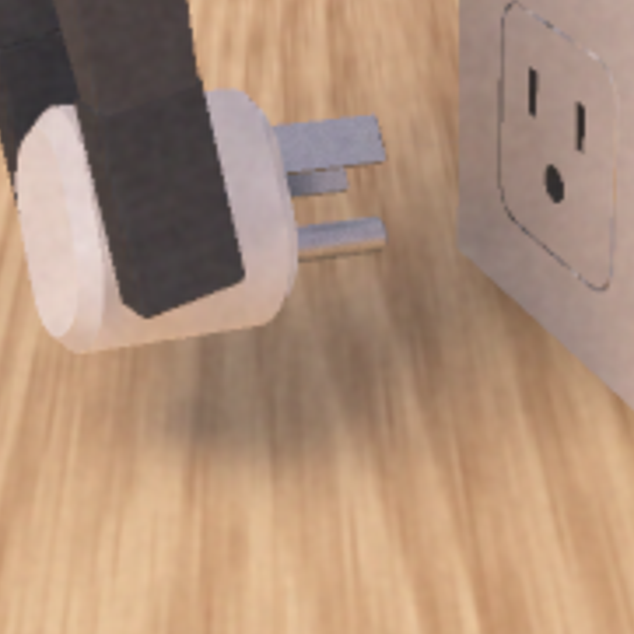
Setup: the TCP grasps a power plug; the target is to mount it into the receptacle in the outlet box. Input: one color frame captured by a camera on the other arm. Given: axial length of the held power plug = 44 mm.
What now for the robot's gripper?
Tilt the power plug's tail end 5° toward the bottom of the picture and 3° to the far side, pivoting on its tip. Roll it 40° clockwise, as seen from its tail end. Shift the power plug 0.7 mm toward the top of the picture and 4.5 mm to the near side. Then push it straight in.
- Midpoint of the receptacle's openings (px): [555, 144]
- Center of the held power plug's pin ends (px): [370, 190]
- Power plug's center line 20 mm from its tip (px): [230, 208]
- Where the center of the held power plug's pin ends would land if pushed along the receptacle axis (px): [541, 153]
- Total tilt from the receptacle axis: 6°
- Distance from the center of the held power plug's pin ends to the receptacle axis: 4.6 mm
